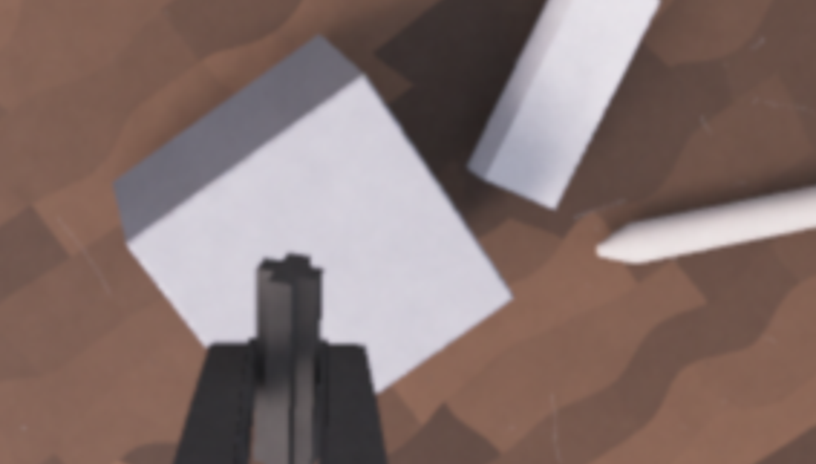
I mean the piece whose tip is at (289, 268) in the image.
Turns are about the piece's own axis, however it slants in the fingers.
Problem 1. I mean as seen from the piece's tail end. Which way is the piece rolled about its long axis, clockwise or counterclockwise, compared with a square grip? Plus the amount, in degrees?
18° counterclockwise
